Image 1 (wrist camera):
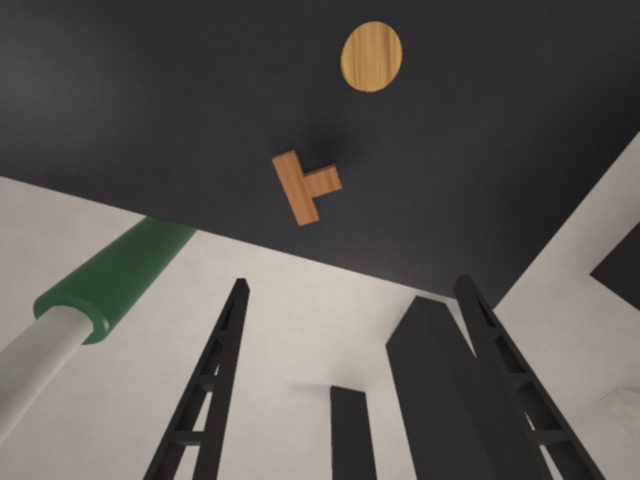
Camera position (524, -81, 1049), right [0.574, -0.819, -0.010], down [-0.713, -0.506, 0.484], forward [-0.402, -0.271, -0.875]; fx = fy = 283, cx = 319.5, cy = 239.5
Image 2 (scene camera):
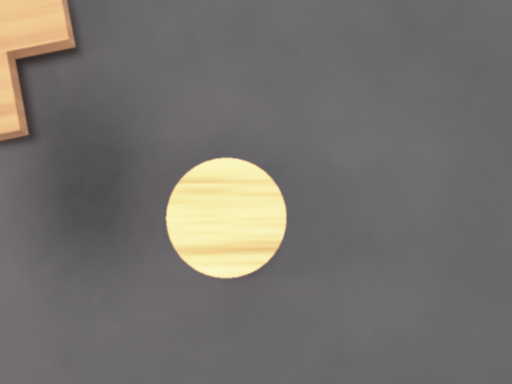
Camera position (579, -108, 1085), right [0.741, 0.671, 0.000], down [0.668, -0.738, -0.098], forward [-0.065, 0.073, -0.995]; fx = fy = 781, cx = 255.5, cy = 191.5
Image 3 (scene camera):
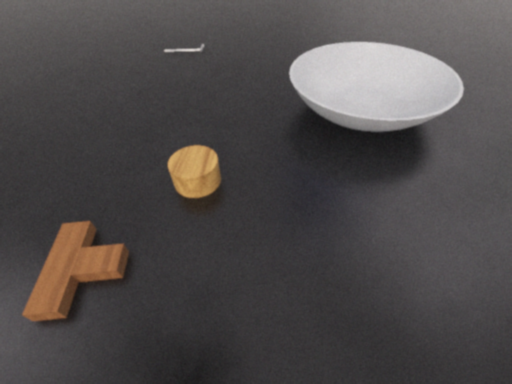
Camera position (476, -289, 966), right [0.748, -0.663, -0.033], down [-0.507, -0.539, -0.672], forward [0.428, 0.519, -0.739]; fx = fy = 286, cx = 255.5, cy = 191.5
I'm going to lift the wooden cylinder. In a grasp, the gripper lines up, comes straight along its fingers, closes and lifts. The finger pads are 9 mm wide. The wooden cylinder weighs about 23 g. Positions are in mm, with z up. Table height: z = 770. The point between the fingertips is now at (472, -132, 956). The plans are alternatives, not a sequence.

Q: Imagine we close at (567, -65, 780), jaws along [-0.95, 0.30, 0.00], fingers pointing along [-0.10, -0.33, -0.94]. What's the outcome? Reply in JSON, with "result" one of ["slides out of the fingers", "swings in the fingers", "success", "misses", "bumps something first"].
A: {"result": "misses"}

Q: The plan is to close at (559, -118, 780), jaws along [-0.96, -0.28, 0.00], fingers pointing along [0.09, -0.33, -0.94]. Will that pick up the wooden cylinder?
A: Yes.

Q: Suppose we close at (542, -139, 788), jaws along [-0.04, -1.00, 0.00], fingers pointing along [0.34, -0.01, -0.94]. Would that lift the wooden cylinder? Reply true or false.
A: false

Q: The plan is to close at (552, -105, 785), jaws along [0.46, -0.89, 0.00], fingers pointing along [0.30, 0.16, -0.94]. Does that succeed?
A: Yes.

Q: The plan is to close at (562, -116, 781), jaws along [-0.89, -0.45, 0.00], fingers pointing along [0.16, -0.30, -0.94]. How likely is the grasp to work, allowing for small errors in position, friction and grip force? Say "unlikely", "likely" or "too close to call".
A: likely
